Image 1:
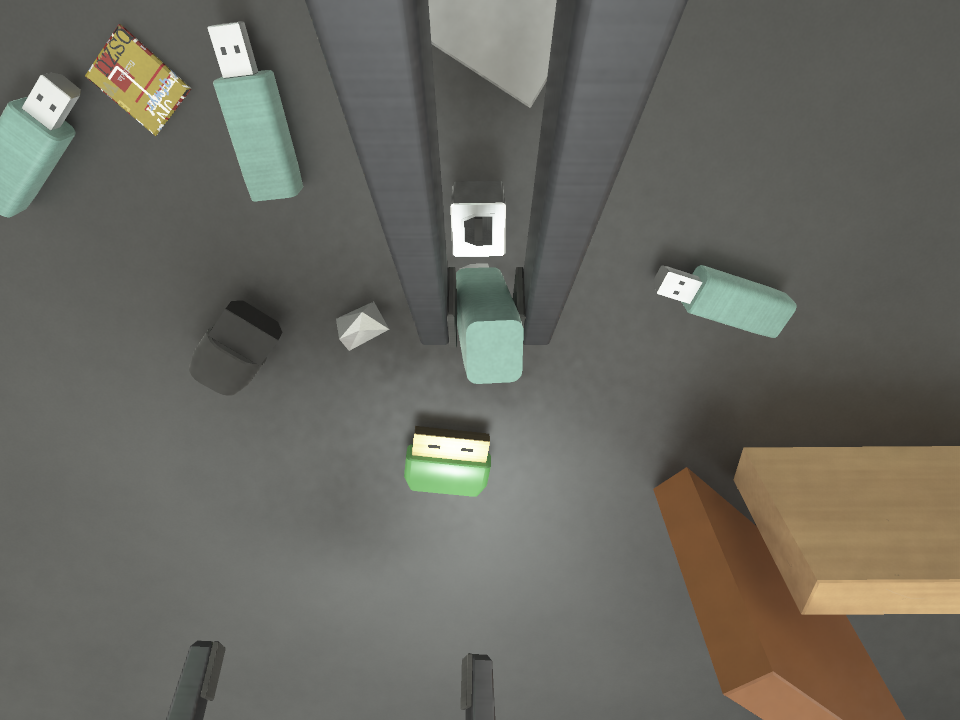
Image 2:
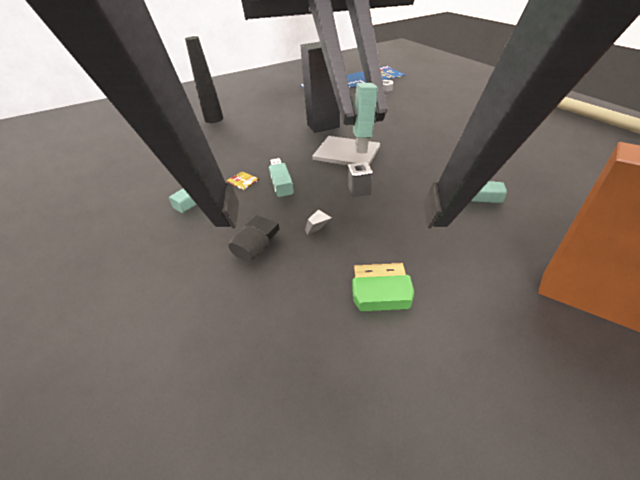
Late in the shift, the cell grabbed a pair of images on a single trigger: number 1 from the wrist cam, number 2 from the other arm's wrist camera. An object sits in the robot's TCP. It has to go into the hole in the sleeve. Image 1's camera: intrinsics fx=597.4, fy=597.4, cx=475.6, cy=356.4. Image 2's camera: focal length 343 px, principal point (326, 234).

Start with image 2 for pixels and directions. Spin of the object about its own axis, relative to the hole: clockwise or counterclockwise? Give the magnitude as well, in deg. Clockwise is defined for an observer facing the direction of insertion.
Clockwise, 1°
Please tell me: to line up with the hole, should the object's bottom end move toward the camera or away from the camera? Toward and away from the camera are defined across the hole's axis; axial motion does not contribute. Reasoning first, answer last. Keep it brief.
Image 2: tip at (360, 151), hole at (360, 168)
Image 1: tip at (473, 278), hole at (478, 231)
Let g be the gap along the axis, d the offset away from image 2's camera, and s the offset to the right in image 2
s ≈ 0.2 mm
In image 2 it looks 11.6 mm out along the axis: 0.85 g + 0.52 d = 11.6
In image 1 it looks 11.9 mm out along the axis: 0.36 g - 0.9 d + 0.24 s = 11.9
Solving: g = 17.4 mm, d = -6.2 mm
Answer: Away
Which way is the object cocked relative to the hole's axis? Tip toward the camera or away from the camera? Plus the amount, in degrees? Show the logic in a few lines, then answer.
If it were straight, the object would be seen about 61° from end-on
It's seen about 69° from end-on
Its tail end leans 69 - 61 = 8° away from the camera, so its tip points toward the camera
Answer: Toward, 8°
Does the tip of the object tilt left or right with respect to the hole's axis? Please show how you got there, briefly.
Tip at (360, 151)
30 mm back along its center line: (364, 107)
If it were straight, that would be at (361, 109)
The difference has a component of 3.1 px right
At about 1.54 px/mm, that's 3.1 / 1.54 = 2.0 mm
Its tail end leans asin(2.0 / 30) = 4° that way, so its tip points left
Answer: Left
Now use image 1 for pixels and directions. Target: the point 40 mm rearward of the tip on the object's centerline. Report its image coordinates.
(492, 344)
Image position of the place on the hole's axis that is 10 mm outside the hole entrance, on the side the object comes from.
(478, 245)
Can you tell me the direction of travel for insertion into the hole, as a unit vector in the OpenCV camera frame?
[0.00, -0.55, 0.84]
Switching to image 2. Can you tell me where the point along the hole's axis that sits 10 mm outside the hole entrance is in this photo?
(360, 156)
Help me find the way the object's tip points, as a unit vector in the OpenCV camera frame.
[-0.03, 0.82, 0.57]
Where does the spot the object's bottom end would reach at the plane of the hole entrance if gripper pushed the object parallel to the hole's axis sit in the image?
(360, 172)
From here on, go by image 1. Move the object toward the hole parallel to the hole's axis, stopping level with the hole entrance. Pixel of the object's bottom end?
(473, 251)
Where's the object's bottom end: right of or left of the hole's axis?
Left
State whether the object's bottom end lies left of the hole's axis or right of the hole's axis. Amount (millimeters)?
Left, 1.3 mm
